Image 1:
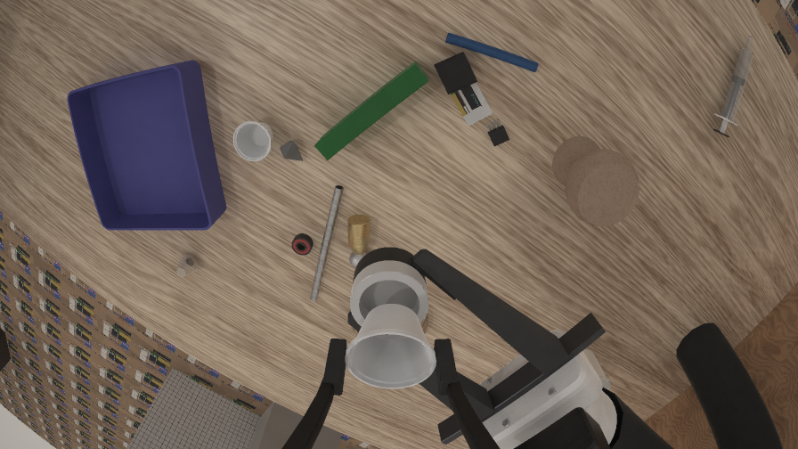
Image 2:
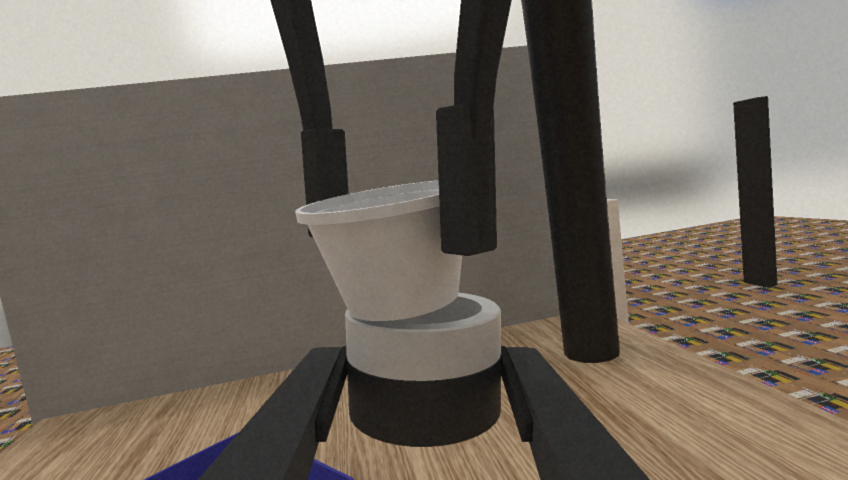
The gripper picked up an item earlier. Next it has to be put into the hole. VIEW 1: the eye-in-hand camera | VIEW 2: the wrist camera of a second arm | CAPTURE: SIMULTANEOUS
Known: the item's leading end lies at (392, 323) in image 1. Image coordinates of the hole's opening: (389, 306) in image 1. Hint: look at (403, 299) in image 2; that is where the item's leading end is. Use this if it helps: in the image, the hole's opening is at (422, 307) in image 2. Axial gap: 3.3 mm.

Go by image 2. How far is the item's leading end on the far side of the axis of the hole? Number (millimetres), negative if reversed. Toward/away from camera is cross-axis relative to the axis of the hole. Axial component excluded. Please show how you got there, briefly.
Image 2: leading end at (403, 299), hole at (422, 307)
Image 1: leading end at (392, 323), hole at (389, 306)
Let g be the gap along the axis, d the offset away from image 2's camera, and s the offset to the right in image 2
s ≈ -4.2 mm
In image 2 it looks 1.7 mm out along the axis: 0.97 g + 0.25 d = 1.7
In image 1 it looks 1.4 mm across the axis (right is positive): -0.73 d + 0.68 s = 1.4
Solving: g = 3.3 mm, d = -5.8 mm
Answer: -5.8
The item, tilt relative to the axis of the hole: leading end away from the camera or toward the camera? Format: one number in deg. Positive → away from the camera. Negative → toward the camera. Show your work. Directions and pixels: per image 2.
If it were straight, the item would be seen about 77° from end-on
It's seen about 72° from end-on
Its rear end leans 77 - 72 = 5° toward the camera, so its leading end points away from the camera
Answer: 5
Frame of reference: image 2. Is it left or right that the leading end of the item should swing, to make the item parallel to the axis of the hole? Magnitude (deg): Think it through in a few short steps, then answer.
Leading end at (403, 299)
20 mm back along its center line: (387, 208)
If it were straight, that would be at (401, 206)
The difference has a component of 13.4 px left
At about 4.8 px/mm, that's 13.4 / 4.8 = 2.8 mm
Its rear end leans asin(2.8 / 20) = 8° that way, so its leading end points right
Answer: left, 8°
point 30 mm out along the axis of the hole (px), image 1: (389, 349)
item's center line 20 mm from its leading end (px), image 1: (390, 357)
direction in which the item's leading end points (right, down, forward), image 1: [0.02, -0.53, 0.85]
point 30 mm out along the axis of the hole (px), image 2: (420, 174)
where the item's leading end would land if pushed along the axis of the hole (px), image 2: (404, 314)
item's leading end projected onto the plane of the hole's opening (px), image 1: (392, 318)
